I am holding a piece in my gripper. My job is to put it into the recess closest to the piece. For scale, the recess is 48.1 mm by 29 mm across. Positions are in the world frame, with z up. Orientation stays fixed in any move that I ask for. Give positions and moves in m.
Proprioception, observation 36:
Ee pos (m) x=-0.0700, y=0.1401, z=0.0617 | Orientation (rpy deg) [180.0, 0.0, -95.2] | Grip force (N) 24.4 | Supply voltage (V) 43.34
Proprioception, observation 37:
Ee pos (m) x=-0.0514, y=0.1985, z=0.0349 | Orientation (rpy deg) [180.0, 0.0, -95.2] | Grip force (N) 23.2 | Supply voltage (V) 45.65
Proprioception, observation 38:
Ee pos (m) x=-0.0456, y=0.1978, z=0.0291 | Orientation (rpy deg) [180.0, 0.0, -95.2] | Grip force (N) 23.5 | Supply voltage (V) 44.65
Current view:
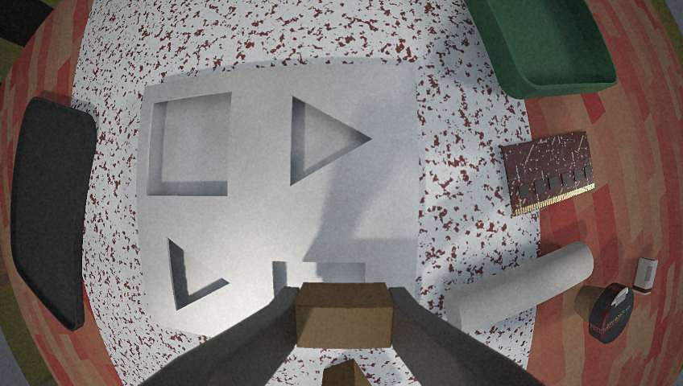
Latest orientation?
[180.0, 0.0, -95.2]
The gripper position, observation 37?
x=-0.0514, y=0.1985, z=0.0349
